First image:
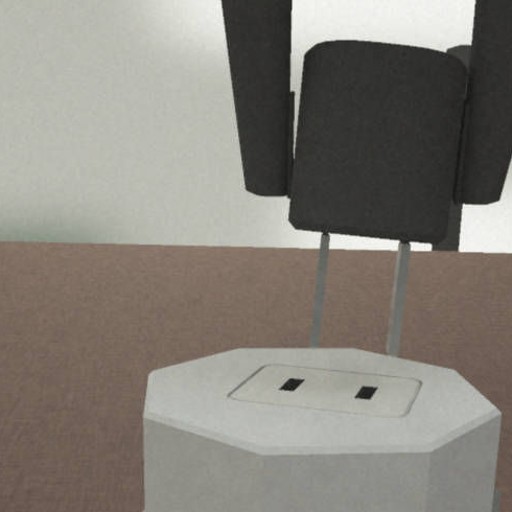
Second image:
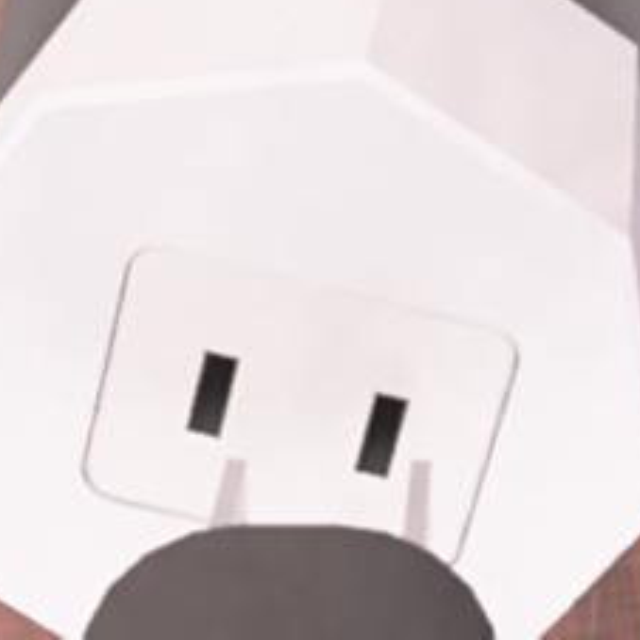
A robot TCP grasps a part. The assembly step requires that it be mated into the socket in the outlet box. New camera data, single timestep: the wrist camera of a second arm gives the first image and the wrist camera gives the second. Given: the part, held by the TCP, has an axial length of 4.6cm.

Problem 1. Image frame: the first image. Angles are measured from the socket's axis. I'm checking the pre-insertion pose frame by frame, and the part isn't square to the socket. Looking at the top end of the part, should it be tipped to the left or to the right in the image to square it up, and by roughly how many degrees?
To the left, about 3°
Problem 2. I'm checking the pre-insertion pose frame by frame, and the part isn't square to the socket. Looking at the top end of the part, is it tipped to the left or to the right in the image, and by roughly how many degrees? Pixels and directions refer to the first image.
To the right, about 3°
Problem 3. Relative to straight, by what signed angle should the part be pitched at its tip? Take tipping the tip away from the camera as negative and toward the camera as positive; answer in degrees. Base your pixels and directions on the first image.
-6°
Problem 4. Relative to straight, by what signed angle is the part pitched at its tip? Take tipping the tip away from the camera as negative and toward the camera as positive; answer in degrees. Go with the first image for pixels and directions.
+6°
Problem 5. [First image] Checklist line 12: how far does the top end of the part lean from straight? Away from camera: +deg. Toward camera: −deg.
6°
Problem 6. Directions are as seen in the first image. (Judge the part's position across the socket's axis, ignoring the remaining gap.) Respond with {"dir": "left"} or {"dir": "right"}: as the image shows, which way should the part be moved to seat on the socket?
{"dir": "left"}
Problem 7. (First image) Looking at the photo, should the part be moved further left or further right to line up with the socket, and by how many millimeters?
Further left, 3.6 mm
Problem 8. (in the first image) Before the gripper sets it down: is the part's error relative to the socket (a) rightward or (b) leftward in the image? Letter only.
a
